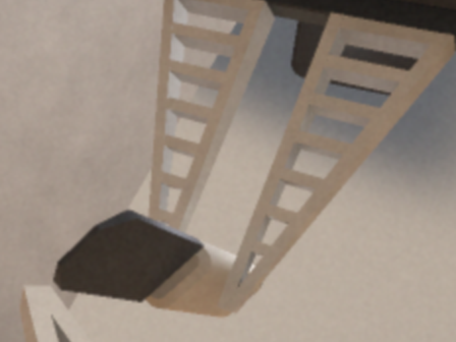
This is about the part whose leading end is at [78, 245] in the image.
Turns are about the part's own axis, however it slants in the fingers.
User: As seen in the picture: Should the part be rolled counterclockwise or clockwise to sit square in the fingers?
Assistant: Counterclockwise
